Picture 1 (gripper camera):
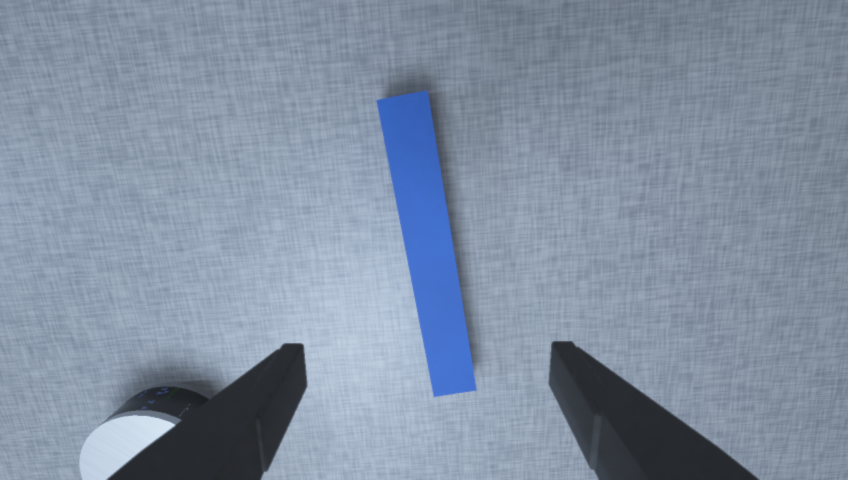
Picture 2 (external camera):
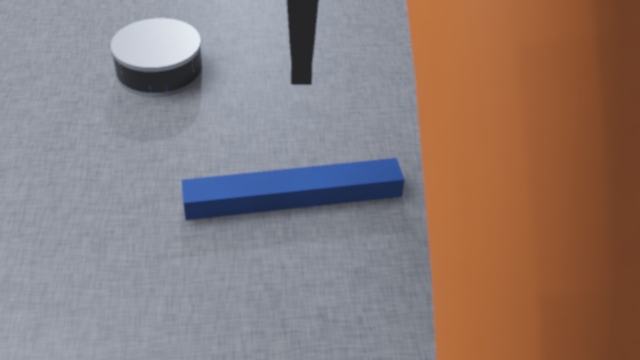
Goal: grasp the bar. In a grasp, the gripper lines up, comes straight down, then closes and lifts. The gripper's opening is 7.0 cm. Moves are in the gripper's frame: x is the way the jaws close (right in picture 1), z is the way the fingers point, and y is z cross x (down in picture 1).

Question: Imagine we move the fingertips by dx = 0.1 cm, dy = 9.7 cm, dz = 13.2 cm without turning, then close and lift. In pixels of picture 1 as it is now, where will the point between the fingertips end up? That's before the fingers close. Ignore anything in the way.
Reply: [429, 389]

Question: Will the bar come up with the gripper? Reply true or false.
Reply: true
